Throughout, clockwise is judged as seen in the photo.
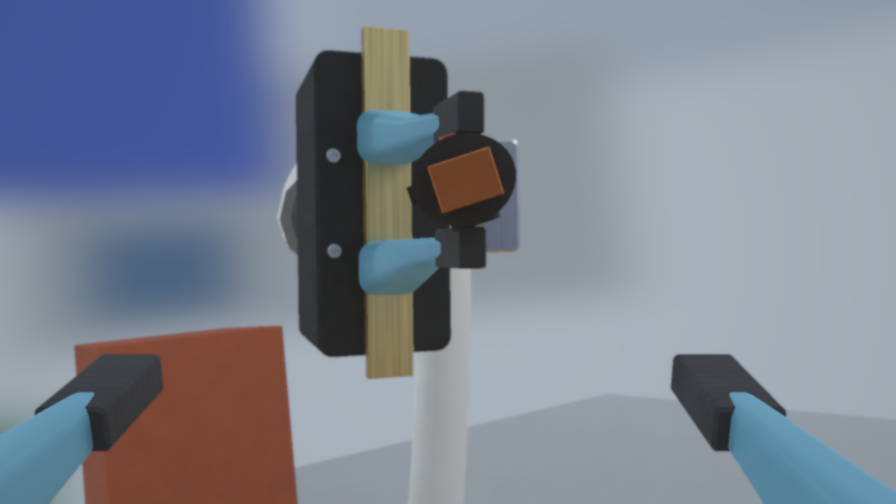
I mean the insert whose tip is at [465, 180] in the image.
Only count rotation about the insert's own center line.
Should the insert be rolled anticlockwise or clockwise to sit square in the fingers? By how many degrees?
17.4 deg clockwise
